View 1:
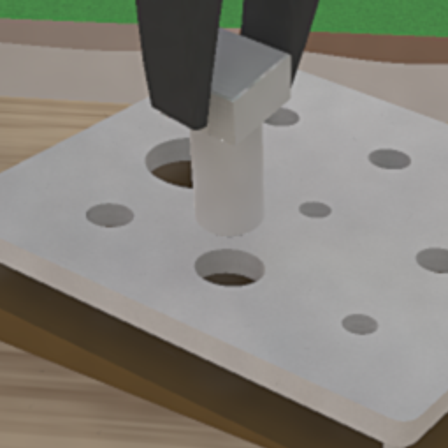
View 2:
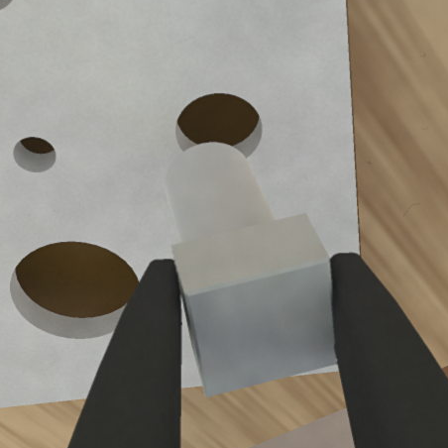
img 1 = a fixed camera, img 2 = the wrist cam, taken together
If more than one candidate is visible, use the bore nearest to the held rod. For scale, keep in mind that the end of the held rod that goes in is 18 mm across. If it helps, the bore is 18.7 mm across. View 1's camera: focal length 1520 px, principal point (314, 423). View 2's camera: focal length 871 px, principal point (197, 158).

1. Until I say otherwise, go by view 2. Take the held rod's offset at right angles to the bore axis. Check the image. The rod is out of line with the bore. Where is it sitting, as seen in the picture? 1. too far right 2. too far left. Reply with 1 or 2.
2
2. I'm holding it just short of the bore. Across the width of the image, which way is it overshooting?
To the left.
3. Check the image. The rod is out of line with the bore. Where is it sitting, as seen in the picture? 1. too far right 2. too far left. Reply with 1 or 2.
2
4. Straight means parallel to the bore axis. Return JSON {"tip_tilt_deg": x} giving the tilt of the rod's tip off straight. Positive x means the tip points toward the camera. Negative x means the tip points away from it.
{"tip_tilt_deg": -3}
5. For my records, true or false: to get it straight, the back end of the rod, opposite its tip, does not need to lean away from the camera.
False
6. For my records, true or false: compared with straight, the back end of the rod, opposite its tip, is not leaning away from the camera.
True
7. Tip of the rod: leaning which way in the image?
Left
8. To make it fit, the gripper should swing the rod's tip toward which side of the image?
Right
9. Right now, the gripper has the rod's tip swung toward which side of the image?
Left
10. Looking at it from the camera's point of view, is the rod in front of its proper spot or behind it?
behind
